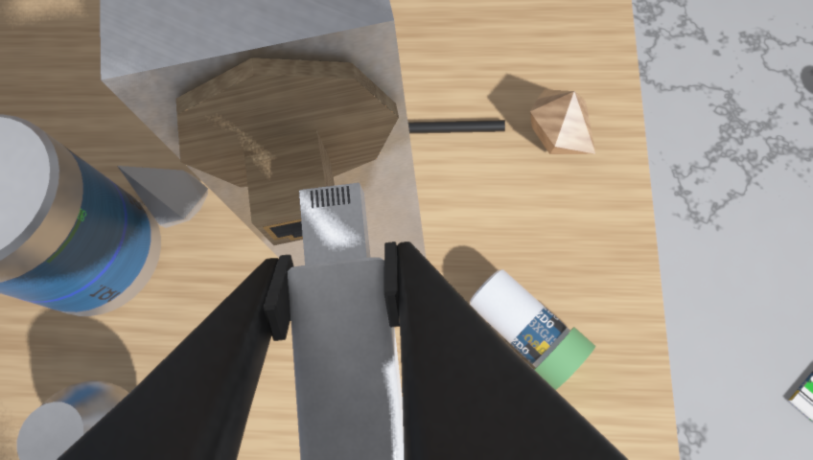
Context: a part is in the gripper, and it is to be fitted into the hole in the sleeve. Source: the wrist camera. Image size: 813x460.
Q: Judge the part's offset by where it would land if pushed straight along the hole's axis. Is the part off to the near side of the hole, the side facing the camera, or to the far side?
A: near
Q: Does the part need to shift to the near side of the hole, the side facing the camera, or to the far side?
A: far
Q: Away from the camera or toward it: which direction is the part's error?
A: Toward the camera.
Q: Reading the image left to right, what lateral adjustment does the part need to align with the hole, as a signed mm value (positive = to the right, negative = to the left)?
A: -8 mm
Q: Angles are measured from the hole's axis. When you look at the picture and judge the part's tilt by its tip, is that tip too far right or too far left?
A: The tip is too far right.
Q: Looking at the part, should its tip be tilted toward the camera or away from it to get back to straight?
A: away
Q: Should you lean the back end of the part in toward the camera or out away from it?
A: toward
